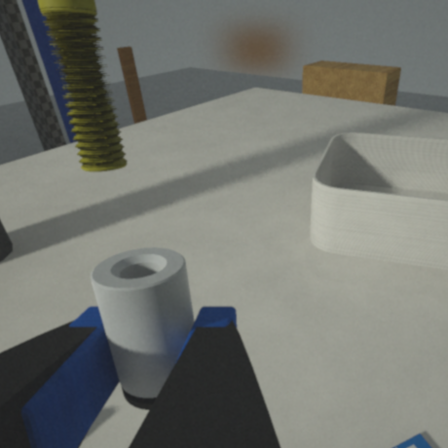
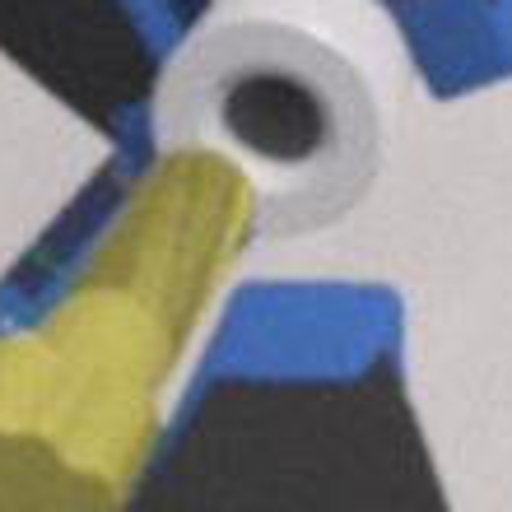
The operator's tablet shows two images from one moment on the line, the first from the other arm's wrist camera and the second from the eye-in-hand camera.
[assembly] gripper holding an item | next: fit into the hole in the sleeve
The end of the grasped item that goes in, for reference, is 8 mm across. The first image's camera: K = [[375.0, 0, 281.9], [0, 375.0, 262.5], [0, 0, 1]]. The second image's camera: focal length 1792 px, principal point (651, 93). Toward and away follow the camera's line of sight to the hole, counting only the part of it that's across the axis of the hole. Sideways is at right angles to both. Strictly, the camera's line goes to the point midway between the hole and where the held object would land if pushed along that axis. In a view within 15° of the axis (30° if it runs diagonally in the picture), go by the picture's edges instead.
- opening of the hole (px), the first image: (139, 265)
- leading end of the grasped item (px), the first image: (104, 167)
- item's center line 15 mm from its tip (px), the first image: (83, 74)
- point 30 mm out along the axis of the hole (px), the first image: (107, 115)
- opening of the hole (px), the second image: (267, 128)
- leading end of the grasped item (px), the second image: (201, 195)
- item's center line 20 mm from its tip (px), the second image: (121, 324)
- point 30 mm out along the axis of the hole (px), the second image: (175, 287)
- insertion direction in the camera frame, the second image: [0.00, -0.33, 0.94]
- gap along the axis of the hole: 21.6 mm
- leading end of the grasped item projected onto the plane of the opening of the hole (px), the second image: (265, 92)
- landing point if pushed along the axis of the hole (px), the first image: (128, 272)

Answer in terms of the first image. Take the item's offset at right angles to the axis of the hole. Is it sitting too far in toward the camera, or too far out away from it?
Too far in toward the camera

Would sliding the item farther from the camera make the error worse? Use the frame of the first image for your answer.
No

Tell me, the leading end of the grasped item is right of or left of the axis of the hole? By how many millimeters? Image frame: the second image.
1.7 mm left

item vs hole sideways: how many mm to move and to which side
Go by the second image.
1.7 mm, right
